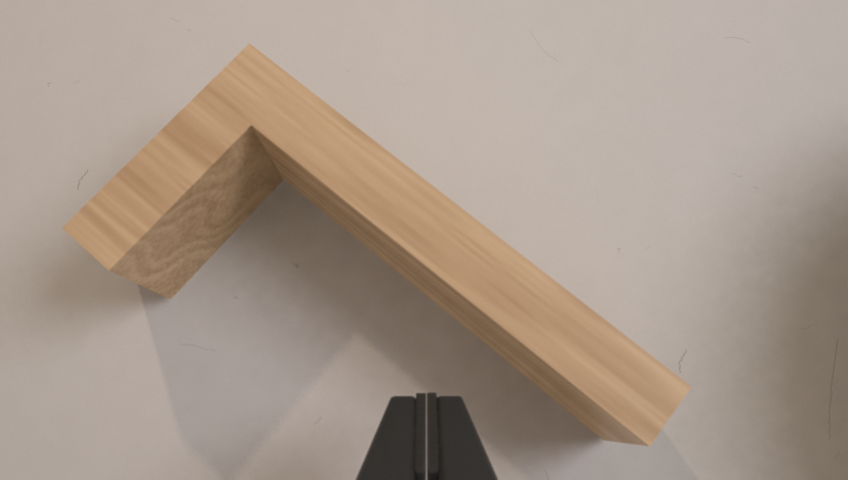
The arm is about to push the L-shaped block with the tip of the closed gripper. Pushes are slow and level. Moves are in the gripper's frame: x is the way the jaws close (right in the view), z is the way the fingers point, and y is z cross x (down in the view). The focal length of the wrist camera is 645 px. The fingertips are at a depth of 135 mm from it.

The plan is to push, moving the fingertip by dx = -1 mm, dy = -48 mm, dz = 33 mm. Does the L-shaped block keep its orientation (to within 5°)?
No

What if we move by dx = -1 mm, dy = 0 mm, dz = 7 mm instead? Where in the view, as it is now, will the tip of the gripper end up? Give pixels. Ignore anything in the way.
(419, 397)

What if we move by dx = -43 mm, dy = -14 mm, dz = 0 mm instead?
(212, 354)

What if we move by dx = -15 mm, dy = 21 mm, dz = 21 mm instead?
(368, 437)

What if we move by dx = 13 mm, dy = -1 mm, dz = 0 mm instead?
(487, 408)

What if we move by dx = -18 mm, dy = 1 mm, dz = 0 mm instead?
(340, 420)
